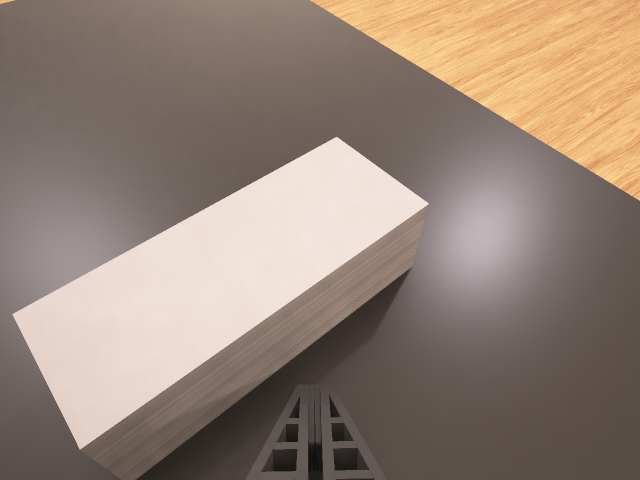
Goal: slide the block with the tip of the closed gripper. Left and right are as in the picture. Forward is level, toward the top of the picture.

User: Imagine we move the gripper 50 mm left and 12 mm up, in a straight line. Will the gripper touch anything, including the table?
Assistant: Yes
